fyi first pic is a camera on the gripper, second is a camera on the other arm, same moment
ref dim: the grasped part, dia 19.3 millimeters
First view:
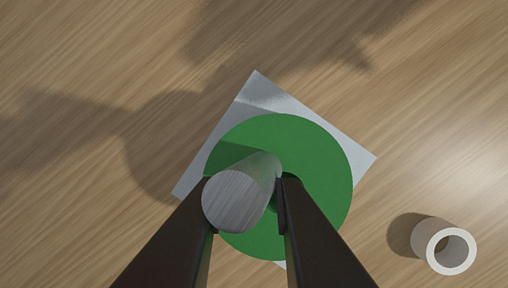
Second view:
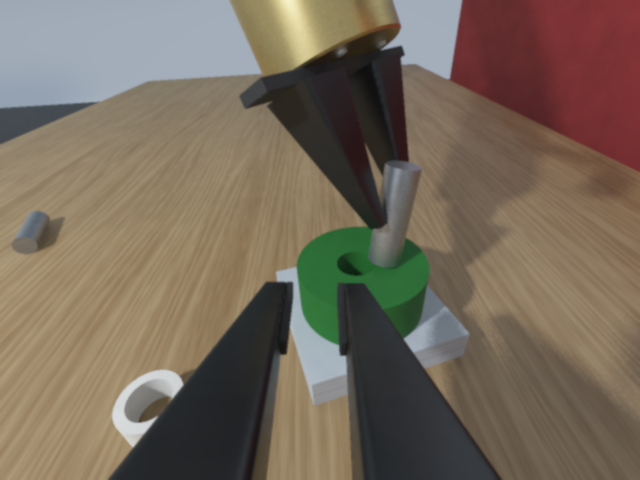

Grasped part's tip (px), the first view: [263, 169]
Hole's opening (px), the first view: [283, 193]
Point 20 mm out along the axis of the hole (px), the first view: [288, 206]
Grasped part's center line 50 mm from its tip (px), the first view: [238, 195]
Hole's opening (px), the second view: [355, 263]
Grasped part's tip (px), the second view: [383, 259]
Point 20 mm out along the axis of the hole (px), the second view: [356, 236]
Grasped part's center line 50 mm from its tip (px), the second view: [400, 179]
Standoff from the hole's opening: 2.1 mm
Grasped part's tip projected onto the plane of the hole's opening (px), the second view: [383, 261]
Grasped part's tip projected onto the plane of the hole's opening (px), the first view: [263, 168]

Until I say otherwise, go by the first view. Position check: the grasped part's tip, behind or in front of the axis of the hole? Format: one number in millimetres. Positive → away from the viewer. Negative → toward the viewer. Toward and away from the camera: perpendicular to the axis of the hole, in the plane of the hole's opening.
-15.7

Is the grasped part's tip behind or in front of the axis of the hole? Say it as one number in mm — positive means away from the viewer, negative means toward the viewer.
-15.7

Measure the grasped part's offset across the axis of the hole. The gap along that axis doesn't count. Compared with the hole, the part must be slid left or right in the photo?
Right

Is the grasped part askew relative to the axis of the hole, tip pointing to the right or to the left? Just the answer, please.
Right

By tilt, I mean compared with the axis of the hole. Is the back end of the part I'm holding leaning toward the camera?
Yes.

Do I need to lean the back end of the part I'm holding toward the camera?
No.
